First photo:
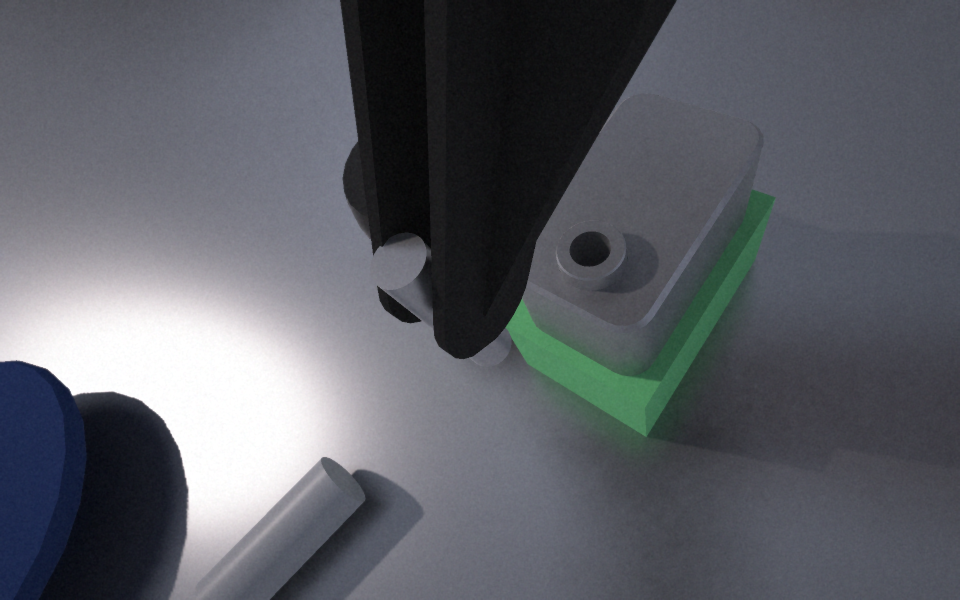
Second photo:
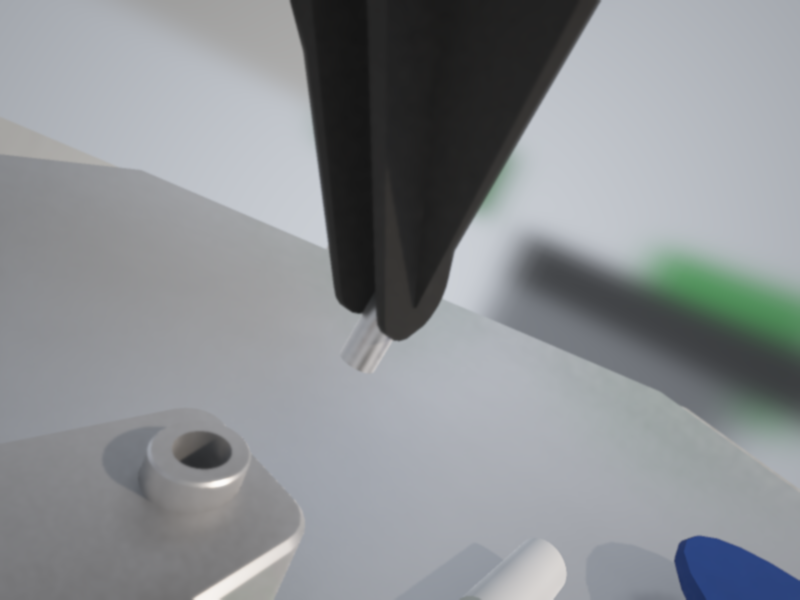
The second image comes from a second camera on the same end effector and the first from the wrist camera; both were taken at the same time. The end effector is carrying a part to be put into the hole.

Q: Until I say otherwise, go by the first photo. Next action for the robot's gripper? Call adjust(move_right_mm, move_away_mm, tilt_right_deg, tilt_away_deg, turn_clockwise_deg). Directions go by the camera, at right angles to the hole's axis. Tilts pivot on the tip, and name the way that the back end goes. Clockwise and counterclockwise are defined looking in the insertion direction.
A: adjust(26.3, 19.2, 6, -1, 0)
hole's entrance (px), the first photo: (590, 248)
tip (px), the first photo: (489, 344)
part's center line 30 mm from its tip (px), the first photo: (413, 274)
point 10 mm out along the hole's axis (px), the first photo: (585, 224)
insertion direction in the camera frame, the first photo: [0.28, 0.43, 0.86]
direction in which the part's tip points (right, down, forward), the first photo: [0.38, 0.40, 0.83]
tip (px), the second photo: (357, 361)
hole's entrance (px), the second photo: (203, 449)
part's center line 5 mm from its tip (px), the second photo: (367, 343)
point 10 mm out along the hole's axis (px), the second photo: (222, 397)
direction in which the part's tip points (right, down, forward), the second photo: [-0.50, 0.85, 0.17]
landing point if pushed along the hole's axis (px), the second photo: (335, 409)
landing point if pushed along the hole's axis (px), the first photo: (505, 366)
